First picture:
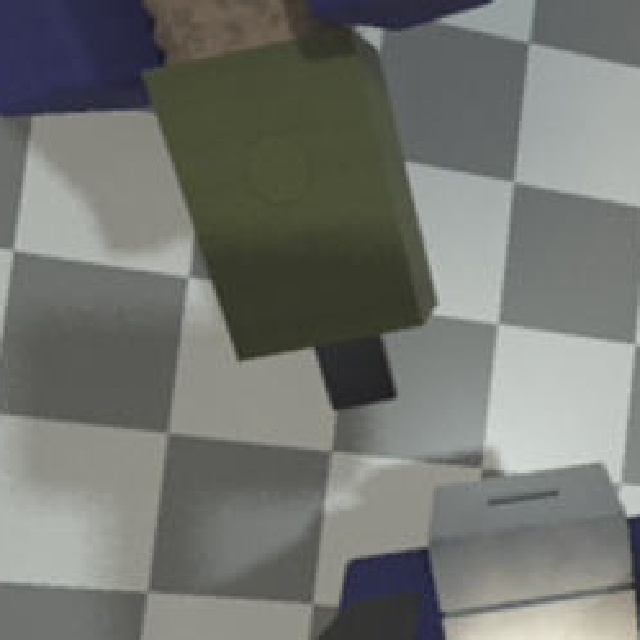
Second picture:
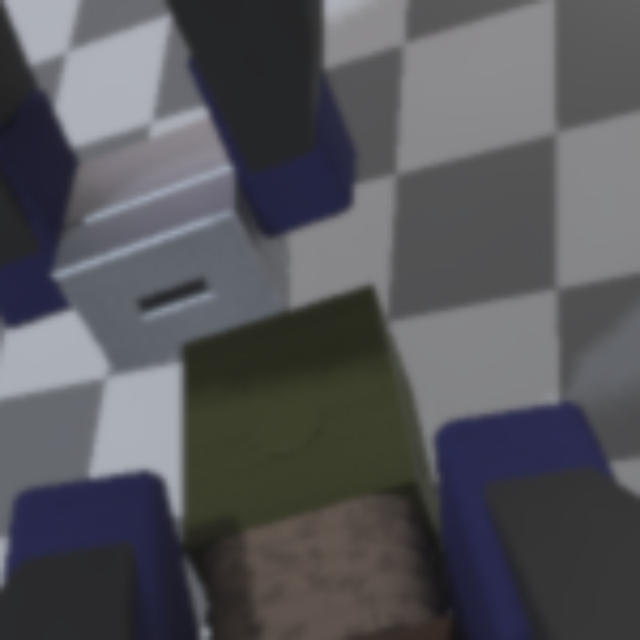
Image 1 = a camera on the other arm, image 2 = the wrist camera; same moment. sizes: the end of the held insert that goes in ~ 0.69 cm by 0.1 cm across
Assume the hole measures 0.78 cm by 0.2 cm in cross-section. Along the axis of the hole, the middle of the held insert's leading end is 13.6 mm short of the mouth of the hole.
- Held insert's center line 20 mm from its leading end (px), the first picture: (309, 204)
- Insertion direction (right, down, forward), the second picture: [-0.01, -0.58, 0.81]
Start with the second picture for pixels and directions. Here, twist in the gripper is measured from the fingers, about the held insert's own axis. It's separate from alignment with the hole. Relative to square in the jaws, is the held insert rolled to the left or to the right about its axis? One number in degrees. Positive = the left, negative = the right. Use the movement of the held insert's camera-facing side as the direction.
+11.6
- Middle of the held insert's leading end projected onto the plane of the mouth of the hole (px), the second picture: (291, 238)
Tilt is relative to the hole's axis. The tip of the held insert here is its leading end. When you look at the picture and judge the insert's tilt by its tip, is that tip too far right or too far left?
The tip is too far left.
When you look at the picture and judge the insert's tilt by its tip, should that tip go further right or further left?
The tip should go further right.
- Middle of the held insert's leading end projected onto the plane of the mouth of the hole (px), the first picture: (391, 523)
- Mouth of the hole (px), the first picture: (522, 495)
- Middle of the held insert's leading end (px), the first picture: (366, 404)
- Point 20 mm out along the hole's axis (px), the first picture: (496, 319)
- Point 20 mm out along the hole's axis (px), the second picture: (158, 424)
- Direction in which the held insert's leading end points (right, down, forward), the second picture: [-0.07, -0.56, 0.82]
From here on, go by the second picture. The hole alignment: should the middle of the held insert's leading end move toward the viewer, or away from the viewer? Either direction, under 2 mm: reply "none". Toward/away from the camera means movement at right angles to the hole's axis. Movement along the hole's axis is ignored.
Away
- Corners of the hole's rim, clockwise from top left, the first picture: (487, 497), (556, 487), (558, 494), (488, 504)
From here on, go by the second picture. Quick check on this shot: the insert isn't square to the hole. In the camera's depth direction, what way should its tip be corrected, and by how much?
Toward the camera, 1.7°
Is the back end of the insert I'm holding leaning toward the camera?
Yes.
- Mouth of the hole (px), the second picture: (172, 298)
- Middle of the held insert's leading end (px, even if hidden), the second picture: (293, 317)
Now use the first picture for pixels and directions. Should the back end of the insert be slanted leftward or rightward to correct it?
It should be slanted rightward.
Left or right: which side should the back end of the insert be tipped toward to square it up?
Right
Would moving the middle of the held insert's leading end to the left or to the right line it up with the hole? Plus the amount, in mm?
14.7 mm right
